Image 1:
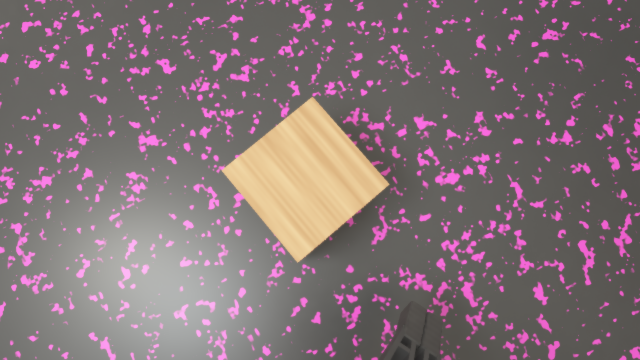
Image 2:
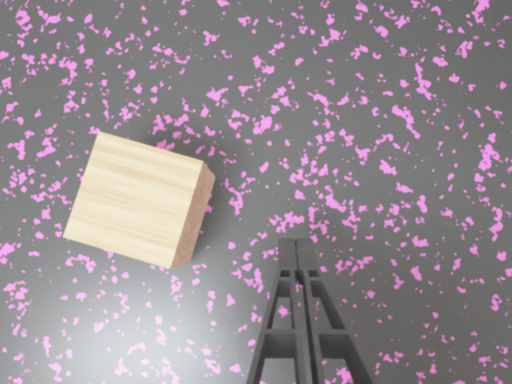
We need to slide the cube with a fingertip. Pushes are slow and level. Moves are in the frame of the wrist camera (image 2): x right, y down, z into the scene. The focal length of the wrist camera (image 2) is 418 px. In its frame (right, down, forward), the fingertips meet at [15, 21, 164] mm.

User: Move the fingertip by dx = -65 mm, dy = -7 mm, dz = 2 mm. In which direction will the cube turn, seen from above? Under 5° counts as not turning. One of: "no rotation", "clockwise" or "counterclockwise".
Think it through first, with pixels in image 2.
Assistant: The push goes from [294, 246] to [130, 228].
In image 2, it goes mostly left.
The center of mass is at [148, 203]. Projected to the push's height, it's at [139, 200].
The push's line passes below the center of mass.
Pushing left, below the center of mass, turns it clockwise.
Answer: clockwise
